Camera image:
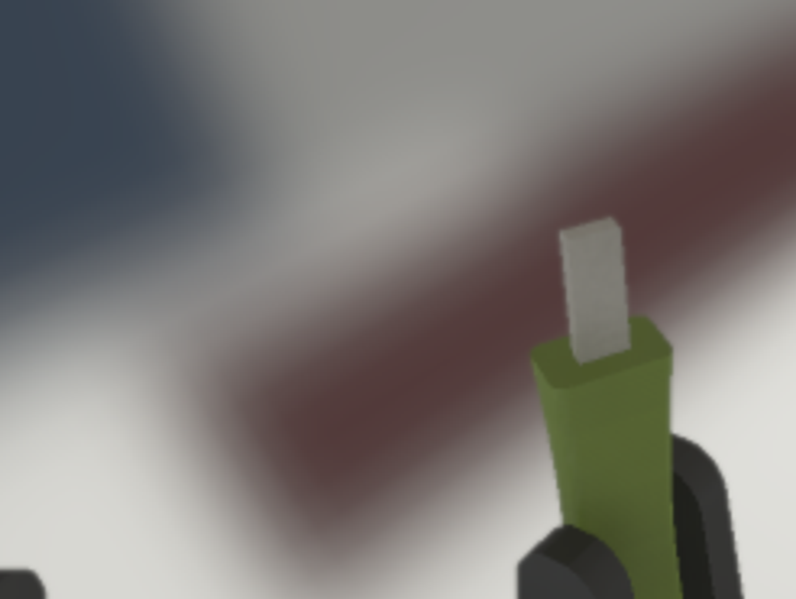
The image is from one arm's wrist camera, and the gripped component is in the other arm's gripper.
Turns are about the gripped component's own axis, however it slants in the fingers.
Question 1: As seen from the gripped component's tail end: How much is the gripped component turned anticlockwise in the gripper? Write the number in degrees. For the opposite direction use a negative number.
+29.7

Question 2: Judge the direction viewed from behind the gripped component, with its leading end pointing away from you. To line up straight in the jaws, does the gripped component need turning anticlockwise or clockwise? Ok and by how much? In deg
clockwise, 29.7°

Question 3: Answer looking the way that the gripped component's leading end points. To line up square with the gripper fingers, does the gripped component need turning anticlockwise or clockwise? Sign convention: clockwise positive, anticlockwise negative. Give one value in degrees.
+29.7

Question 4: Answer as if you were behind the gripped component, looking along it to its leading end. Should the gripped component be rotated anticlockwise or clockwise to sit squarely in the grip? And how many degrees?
clockwise, 29.7°
